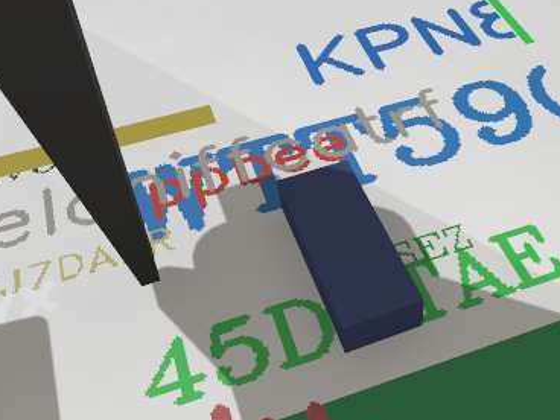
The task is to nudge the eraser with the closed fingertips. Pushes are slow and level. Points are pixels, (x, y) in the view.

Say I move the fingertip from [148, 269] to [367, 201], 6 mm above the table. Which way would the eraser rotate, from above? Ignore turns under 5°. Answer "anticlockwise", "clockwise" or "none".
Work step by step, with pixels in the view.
In the view, it goes mostly right.
The center of mass is at [346, 249].
The push's line passes above the center of mass.
Pushing right, above the center of mass, turns it clockwise.
Answer: clockwise
